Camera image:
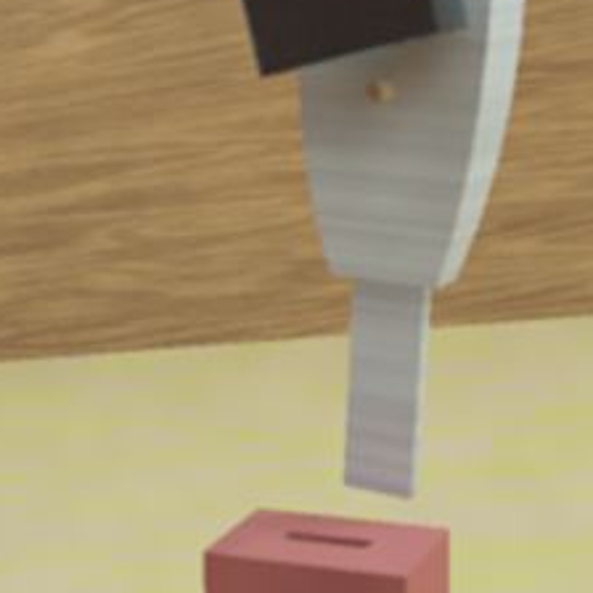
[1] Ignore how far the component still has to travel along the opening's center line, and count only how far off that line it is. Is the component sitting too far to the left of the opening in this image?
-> No
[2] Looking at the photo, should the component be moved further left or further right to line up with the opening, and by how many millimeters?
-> Further left, 3.2 mm
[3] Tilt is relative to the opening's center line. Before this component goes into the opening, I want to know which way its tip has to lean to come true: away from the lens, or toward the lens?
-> Toward the lens
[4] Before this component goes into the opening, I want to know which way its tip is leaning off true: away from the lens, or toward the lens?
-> Away from the lens
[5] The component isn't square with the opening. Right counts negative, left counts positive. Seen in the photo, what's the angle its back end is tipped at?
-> -3.3°
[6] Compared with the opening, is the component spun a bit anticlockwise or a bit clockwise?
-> clockwise
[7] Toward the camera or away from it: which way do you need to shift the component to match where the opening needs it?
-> Toward
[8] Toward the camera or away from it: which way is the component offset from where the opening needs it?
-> Away
